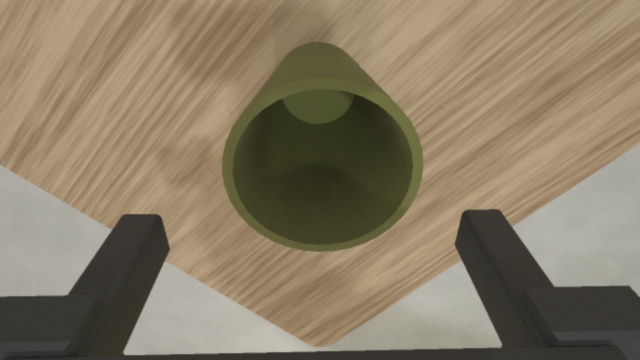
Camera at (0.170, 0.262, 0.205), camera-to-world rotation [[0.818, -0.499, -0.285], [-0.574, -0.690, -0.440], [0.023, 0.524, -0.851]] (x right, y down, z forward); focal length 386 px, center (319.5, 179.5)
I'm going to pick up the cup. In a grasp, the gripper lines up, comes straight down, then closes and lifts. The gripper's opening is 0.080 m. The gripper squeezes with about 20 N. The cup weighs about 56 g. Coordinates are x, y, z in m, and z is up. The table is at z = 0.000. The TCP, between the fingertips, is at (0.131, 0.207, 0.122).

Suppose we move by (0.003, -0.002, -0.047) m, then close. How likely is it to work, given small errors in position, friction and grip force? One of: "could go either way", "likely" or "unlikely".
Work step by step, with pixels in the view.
Open fingertips: (215, 150) and (427, 148)
Their height above the table: 0.075 m
Way in: clear.
The fingers overlap it by 0.020 m from their tips.
Width at the pads: 0.066 m
Once gripped, the pads press on it head-on.
Weight: about 56 g
Center of mass: (319, 119), 0.000 m horizontally from the middle of where it's gripped
The pads can hold that.
Answer: likely

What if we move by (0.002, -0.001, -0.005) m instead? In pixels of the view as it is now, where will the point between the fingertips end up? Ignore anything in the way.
(321, 216)

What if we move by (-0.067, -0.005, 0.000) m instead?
(156, 332)

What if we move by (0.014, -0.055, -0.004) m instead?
(440, 306)

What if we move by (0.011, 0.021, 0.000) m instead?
(297, 154)

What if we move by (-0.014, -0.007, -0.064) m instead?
(294, 162)

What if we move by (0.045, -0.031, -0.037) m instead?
(465, 162)

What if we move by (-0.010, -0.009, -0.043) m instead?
(304, 187)
